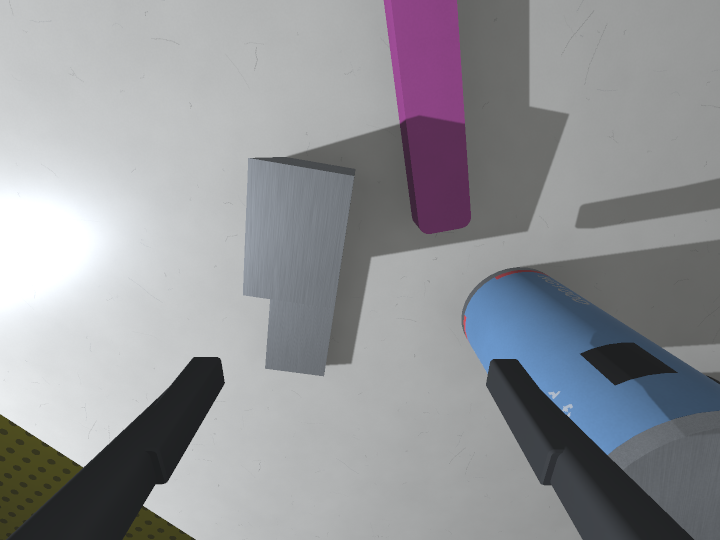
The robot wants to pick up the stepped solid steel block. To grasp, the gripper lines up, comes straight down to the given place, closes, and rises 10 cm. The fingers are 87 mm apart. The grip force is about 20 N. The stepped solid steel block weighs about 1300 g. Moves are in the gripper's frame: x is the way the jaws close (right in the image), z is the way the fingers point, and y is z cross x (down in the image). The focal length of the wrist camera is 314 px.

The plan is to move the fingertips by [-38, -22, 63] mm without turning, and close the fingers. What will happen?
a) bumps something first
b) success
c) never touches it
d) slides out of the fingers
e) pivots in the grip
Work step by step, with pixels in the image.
Open fingertips: [191, 251] and [368, 252]
Their height above the table: 35 mm
Way in: clear.
The fingers overlap it by 27 mm from their tips.
Width at the pads: 39 mm
Once gripped, the pads press on it about 5° from head-on.
Weight: about 1300 g
Center of mass: [305, 247], 1 mm horizontally from the middle of where it's gripped
The pads can hold that.
Answer: b
